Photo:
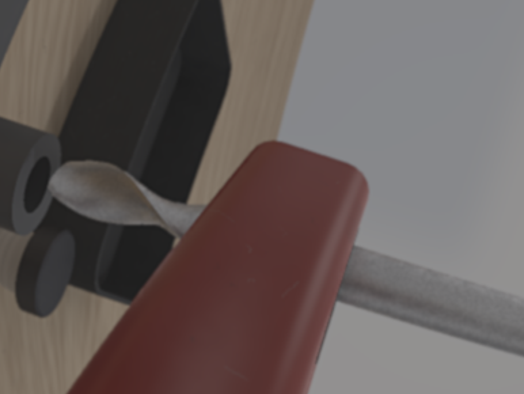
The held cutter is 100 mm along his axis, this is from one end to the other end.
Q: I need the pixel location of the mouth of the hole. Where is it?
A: (37, 184)
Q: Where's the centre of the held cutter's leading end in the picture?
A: (61, 176)
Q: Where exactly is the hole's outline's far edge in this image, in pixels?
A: (47, 188)
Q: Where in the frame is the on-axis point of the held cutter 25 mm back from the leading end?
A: (179, 218)
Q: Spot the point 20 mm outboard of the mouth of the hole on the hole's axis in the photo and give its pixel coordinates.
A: (134, 217)
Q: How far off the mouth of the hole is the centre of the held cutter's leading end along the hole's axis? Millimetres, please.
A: 2.4 mm
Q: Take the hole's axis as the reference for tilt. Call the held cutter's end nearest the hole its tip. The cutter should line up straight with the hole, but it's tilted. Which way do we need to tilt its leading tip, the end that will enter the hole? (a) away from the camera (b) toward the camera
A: b
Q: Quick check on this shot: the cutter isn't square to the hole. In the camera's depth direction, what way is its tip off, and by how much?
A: Away from the camera, 2.5°
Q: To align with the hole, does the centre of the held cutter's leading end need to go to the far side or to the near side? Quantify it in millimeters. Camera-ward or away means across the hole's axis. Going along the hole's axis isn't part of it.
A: Near side, 4.6 mm
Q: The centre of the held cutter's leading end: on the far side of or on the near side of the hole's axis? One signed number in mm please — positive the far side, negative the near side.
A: 4.6
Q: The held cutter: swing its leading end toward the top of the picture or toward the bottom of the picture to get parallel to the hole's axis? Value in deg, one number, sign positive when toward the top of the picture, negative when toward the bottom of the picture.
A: -0.9
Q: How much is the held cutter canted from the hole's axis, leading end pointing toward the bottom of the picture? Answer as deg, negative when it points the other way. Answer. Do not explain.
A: -0.9
